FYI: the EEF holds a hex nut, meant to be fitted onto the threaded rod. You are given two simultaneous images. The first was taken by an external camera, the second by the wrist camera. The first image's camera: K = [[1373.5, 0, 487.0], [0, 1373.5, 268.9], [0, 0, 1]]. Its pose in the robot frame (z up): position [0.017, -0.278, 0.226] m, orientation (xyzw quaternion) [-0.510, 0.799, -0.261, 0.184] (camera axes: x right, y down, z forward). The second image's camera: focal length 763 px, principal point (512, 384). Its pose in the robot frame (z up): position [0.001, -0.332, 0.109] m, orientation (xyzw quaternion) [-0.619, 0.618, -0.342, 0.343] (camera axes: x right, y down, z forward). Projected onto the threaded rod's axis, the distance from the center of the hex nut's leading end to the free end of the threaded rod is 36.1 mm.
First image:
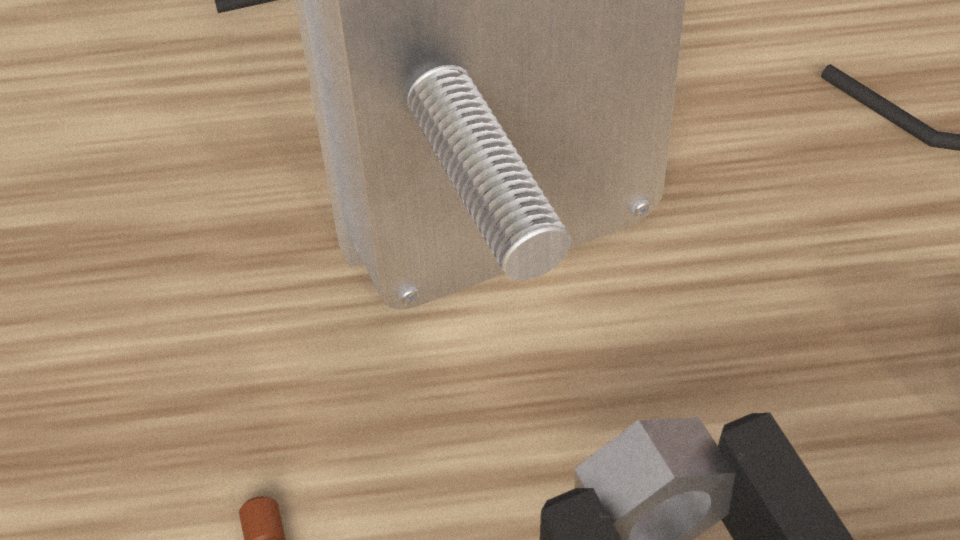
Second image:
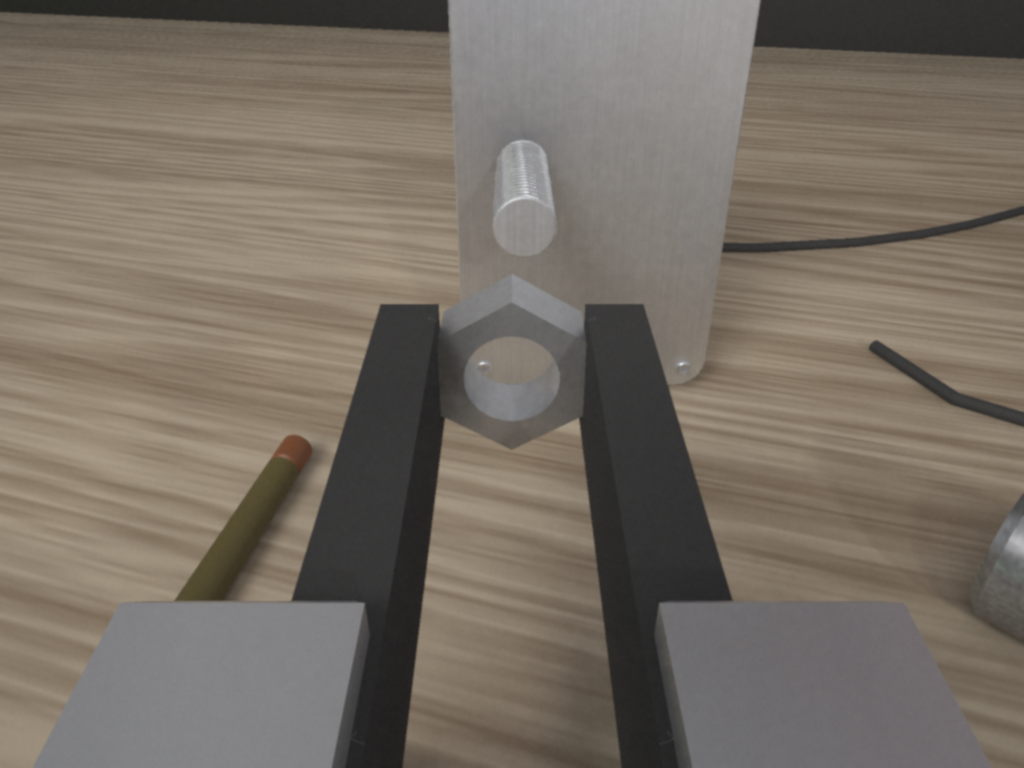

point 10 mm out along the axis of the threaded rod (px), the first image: (567, 303)
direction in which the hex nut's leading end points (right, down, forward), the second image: [0.01, -0.48, 0.88]
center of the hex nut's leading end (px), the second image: (512, 346)
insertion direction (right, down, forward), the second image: [0.00, -0.53, 0.85]
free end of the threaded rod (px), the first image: (538, 255)
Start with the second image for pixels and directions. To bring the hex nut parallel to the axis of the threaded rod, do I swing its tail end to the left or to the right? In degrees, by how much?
0 deg
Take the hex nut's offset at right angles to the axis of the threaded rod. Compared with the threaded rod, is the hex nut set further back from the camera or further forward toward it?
Further back
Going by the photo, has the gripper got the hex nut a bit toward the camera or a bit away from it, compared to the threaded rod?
A bit away from the camera, 4 mm.
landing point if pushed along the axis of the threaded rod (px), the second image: (512, 250)
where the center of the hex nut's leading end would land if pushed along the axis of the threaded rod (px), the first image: (525, 277)
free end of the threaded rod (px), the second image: (524, 228)
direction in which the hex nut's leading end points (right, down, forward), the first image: [-0.41, -0.69, 0.60]
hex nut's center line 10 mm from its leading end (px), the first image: (669, 519)
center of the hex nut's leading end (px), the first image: (635, 462)
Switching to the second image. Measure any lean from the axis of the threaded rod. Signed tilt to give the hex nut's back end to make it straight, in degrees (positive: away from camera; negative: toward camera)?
+3°
